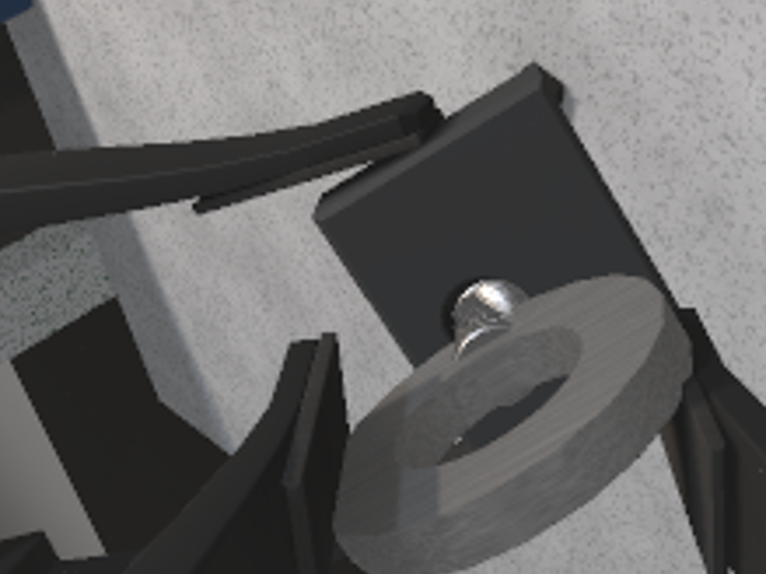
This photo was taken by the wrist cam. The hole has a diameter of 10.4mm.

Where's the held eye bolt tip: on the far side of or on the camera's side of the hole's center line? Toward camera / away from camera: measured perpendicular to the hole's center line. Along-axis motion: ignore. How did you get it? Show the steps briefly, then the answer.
Tip at (494, 316), hole at (481, 316)
Gap along the axis ≈ 15.7 mm
Pushed straight in, it lands at (490, 281)
Its miss has a component of 34.4 px towards the camera
Scale that way ≈ 7.18 px/mm
Offset = 34.4 / 7.18 = 4.8 mm
So: camera's side
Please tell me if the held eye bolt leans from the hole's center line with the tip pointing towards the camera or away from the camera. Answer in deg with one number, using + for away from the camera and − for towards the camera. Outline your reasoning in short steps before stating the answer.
If it were straight, the held eye bolt would be seen about 17° from end-on
It's seen about 21° from end-on
Its tail end leans 21 - 17 = 4° away from the camera, so its tip points towards the camera
So: -4
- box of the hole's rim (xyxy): [443, 279, 520, 353]
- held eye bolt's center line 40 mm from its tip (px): (507, 467)
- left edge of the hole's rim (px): (443, 319)
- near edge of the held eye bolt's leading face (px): (491, 279)
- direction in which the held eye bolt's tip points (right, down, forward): [-0.06, -0.34, 0.94]
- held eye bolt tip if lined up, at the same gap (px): (484, 354)
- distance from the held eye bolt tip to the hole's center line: 5.0 mm
